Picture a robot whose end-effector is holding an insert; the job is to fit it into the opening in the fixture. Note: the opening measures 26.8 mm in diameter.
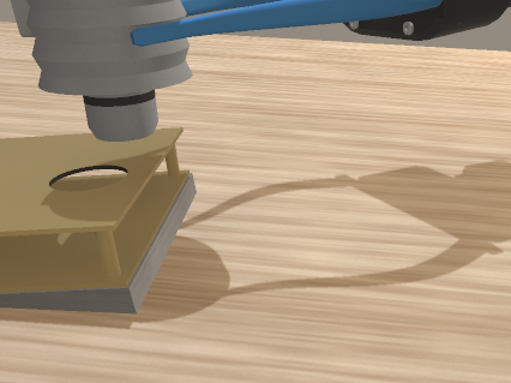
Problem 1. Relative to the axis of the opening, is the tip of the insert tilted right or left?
Left

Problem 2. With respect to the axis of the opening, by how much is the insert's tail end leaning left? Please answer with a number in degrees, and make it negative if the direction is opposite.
-2.5

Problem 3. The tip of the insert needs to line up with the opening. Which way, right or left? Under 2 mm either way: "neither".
Left

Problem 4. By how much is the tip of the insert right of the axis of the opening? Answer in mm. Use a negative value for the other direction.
+14.9

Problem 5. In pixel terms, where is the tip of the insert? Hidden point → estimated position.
(125, 133)

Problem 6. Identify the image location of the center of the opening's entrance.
(88, 177)

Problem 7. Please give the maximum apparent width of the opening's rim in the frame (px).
80 px

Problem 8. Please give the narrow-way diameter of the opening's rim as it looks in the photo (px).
23 px

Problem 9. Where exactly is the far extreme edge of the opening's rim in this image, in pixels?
(87, 166)

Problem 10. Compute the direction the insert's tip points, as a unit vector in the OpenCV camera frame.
[0.03, 0.89, 0.46]

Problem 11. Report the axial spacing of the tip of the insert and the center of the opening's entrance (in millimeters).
13.0 mm

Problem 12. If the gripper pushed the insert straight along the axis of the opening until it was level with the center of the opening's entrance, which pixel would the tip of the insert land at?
(132, 170)

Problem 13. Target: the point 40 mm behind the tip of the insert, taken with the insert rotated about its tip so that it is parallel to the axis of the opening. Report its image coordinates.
(101, 9)
